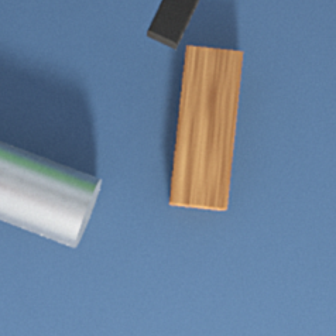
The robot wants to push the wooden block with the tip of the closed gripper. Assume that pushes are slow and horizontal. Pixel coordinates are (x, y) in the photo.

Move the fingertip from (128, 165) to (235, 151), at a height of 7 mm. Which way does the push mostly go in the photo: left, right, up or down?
right

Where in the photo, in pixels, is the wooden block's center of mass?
(205, 129)

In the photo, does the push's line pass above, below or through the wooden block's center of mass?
Below it

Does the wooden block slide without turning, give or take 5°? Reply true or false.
false
